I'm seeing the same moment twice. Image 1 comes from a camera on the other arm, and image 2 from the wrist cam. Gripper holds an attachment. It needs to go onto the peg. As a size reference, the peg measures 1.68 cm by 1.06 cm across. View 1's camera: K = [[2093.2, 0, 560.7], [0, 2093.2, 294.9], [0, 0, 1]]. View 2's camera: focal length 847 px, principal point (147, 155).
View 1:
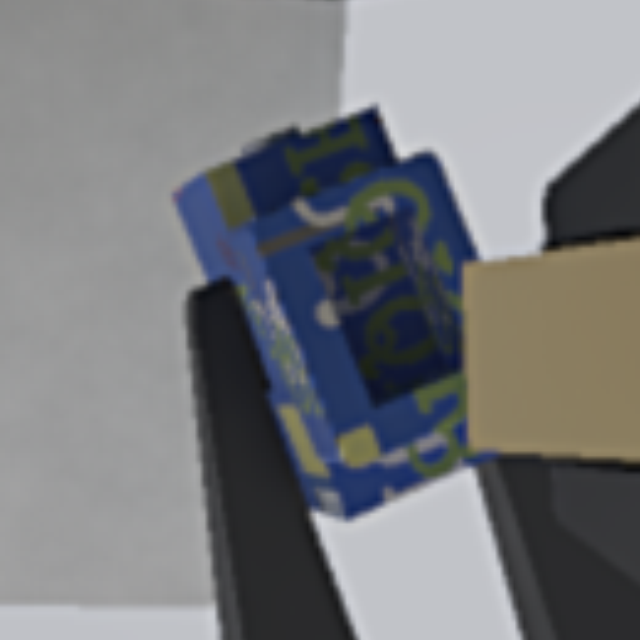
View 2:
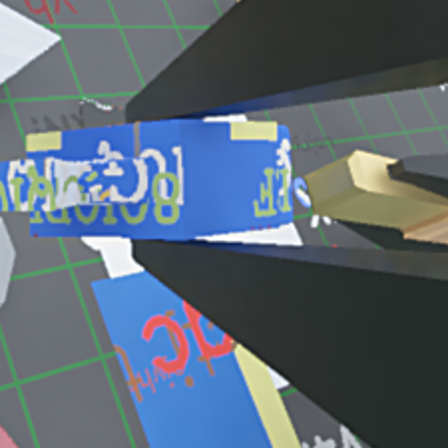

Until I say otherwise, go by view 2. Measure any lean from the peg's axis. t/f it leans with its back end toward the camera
true

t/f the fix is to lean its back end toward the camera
false

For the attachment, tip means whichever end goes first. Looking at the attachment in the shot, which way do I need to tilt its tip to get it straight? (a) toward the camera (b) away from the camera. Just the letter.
a

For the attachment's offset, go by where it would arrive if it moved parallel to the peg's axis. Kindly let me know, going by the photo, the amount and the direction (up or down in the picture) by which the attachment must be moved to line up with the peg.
Up, 3 mm

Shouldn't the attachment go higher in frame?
Yes

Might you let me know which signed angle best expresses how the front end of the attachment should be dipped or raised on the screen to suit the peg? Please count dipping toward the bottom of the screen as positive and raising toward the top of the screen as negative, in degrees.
+7°

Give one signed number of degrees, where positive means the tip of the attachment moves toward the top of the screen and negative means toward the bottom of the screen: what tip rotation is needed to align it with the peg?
-7

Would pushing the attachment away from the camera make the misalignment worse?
Yes

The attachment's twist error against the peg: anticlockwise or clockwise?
The twist error is clockwise.

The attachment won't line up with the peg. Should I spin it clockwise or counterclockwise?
Spin it 20° counterclockwise.
